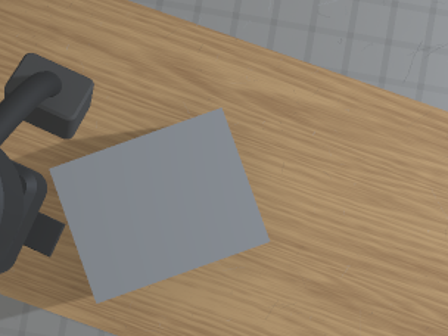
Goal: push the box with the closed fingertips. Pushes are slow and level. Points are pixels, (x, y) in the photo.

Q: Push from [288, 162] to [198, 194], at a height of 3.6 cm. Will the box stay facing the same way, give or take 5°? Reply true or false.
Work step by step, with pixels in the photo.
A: In the photo, it goes mostly left.
The center of mass is at [159, 205].
The push's line passes through the center of mass.
Pushing left, through the center of mass, slides it with almost no turn.
Answer: true
